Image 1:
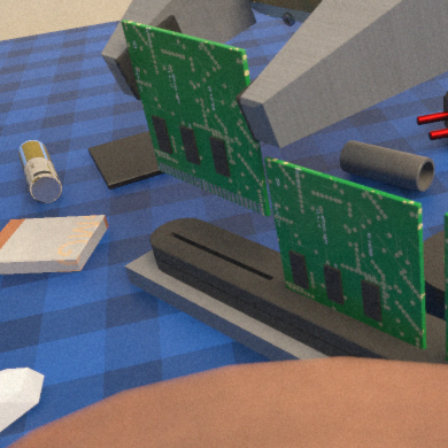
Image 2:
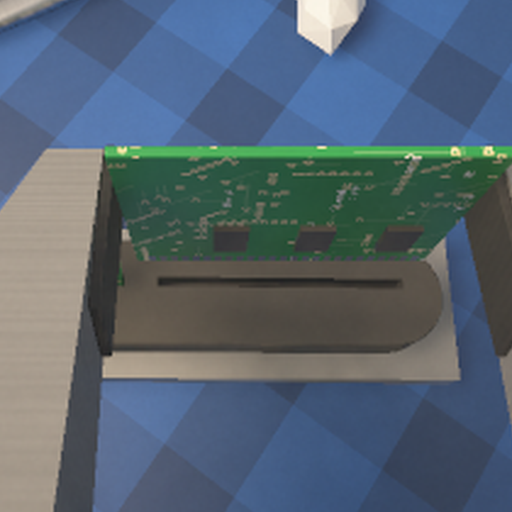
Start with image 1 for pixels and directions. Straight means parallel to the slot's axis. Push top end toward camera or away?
away
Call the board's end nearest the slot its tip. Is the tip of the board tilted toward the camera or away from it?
away
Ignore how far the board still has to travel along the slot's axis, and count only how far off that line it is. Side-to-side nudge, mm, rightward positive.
-3 mm
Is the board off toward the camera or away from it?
toward
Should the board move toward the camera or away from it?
away
